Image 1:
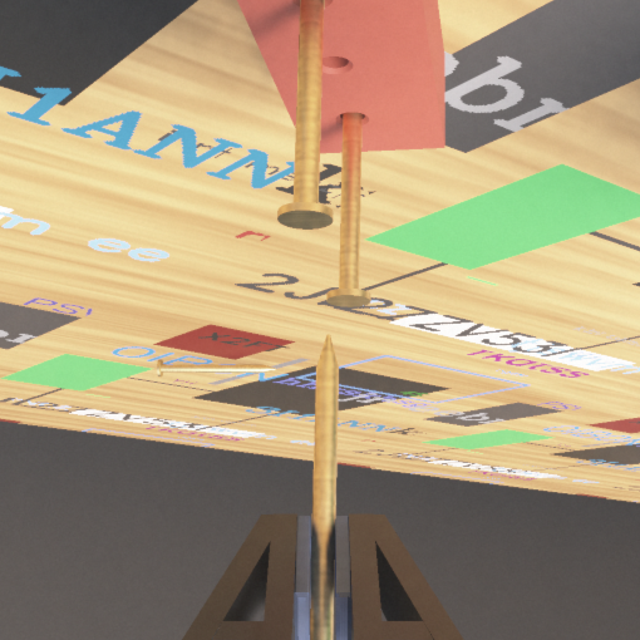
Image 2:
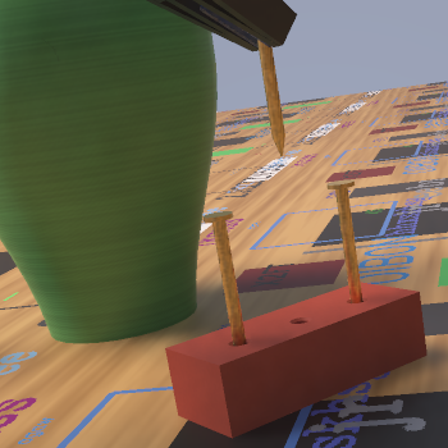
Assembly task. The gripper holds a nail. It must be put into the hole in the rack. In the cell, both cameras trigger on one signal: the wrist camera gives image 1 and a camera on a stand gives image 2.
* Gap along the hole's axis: 38.2 mm
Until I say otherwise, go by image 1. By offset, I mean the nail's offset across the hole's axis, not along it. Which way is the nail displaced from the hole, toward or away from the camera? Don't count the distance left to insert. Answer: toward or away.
away
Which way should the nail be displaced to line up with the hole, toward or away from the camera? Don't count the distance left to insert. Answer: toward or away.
toward
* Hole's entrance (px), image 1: (334, 65)
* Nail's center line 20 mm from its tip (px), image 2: (267, 65)
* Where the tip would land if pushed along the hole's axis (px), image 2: (306, 318)
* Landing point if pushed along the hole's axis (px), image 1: (335, 71)
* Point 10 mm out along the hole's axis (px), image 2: (294, 279)
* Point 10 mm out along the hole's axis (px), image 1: (332, 131)
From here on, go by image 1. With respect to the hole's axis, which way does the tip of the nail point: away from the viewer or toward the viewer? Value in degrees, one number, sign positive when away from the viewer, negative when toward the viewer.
0.0
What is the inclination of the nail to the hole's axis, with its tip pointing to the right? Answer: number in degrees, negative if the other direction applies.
0.0
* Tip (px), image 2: (281, 156)
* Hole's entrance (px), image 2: (300, 320)
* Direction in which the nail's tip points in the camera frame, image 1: [0.03, -0.97, 0.25]
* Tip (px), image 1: (328, 334)
